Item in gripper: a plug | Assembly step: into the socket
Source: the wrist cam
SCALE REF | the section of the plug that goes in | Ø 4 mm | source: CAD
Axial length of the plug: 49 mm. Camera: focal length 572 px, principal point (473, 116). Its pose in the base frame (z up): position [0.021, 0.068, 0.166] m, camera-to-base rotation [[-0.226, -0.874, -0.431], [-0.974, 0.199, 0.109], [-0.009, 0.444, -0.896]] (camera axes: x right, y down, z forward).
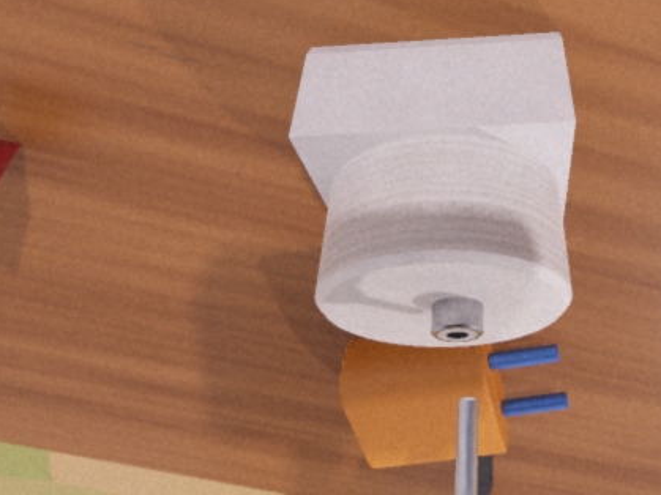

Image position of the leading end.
(468, 398)
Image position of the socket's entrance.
(457, 334)
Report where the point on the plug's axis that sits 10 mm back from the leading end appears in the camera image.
(466, 458)
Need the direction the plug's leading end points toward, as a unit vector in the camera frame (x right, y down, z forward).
[0.02, -0.81, 0.59]
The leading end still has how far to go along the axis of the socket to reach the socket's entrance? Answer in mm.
9 mm
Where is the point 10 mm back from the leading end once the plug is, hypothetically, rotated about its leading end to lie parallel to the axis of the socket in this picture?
(469, 458)
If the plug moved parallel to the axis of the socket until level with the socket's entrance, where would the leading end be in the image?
(467, 351)
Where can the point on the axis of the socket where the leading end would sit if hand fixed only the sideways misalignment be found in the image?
(457, 385)
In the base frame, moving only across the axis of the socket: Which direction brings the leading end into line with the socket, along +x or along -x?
+x
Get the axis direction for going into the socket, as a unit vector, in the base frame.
[0.43, -0.07, -0.90]
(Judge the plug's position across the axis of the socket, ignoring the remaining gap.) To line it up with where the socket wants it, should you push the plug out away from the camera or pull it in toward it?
Pull in
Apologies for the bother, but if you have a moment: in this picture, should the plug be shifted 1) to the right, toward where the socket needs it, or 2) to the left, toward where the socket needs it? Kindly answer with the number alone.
2
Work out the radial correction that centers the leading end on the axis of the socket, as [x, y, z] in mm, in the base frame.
[9.8, -0.4, 4.8]
